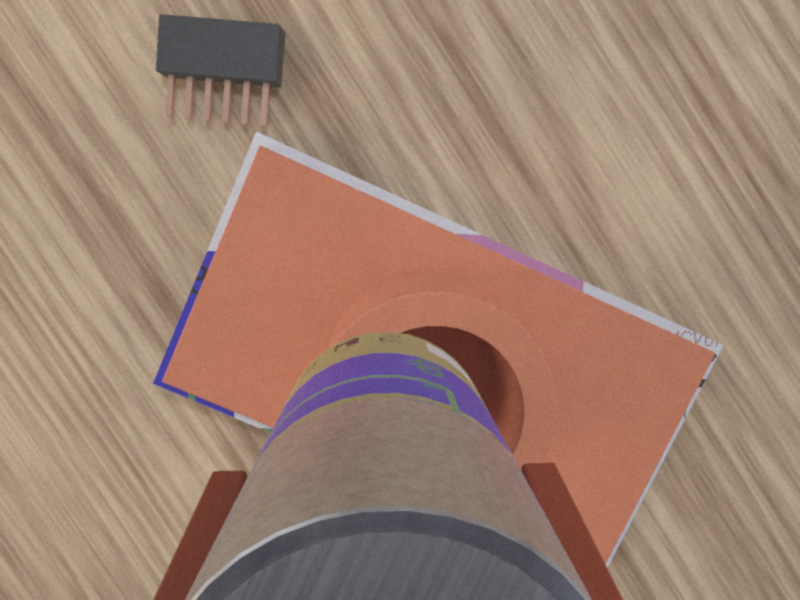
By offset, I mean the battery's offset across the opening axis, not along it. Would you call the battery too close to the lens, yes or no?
Yes
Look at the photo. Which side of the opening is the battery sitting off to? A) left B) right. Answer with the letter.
A
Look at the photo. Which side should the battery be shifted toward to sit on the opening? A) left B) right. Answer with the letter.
B
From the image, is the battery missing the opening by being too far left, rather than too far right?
Yes
